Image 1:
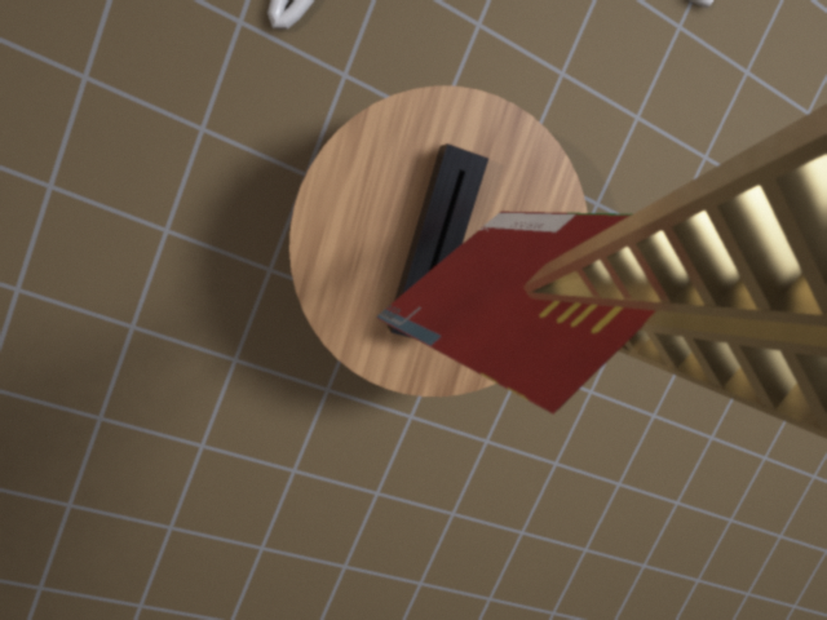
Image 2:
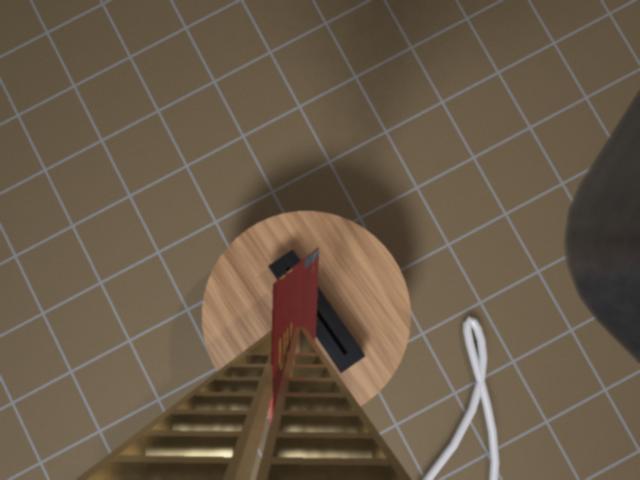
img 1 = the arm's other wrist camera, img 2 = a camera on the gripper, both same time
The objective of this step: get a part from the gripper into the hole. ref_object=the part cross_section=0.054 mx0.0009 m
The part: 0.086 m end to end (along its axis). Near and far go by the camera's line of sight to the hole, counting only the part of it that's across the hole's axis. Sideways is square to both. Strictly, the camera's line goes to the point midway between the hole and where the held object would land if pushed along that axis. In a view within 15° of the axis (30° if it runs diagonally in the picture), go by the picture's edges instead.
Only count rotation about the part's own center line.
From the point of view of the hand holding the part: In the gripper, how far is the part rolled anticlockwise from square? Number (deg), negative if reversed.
-2

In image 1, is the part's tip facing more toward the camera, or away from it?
away

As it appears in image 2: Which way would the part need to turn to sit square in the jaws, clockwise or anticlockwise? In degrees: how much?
2° anticlockwise
